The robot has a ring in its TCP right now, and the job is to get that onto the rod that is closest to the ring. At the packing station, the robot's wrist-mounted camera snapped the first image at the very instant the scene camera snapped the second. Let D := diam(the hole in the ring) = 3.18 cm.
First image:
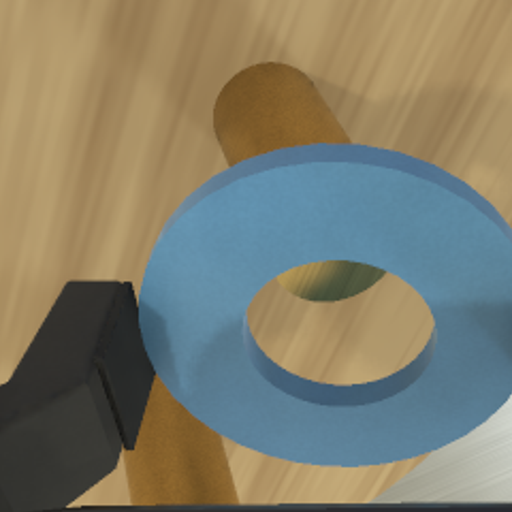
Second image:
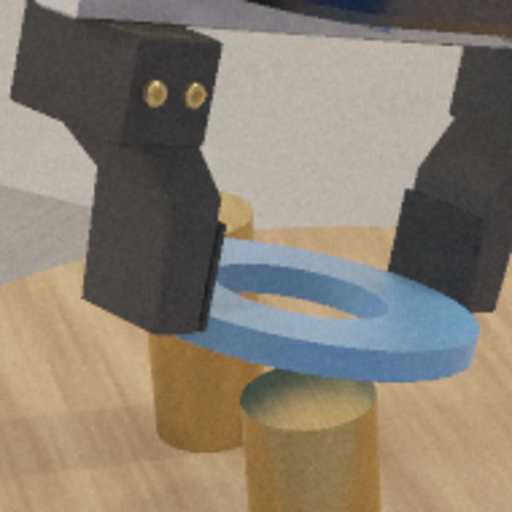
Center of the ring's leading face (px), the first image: (340, 317)
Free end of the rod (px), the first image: (337, 246)
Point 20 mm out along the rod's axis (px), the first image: (375, 316)
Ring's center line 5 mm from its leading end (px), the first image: (339, 337)
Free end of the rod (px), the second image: (308, 395)
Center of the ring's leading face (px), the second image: (294, 320)
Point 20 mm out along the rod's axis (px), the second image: (302, 295)
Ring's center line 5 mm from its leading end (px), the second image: (300, 293)
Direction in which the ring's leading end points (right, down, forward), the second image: [-0.21, 0.95, 0.23]
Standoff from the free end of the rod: 11.6 mm
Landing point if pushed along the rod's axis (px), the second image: (298, 377)
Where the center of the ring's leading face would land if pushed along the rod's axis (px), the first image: (321, 277)
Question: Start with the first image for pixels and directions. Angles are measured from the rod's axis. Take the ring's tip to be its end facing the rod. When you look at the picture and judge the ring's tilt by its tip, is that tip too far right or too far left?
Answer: The tip is too far right.
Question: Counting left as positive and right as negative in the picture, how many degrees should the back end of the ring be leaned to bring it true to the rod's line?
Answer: -17.8°
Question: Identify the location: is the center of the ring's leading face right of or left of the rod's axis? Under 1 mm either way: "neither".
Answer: Left
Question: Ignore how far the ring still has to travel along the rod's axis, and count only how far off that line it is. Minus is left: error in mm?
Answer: -5.1 mm
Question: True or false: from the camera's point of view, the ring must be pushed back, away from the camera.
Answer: False
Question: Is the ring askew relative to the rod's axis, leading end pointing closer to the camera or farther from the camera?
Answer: Farther
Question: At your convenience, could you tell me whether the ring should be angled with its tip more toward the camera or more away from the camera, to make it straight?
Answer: Toward
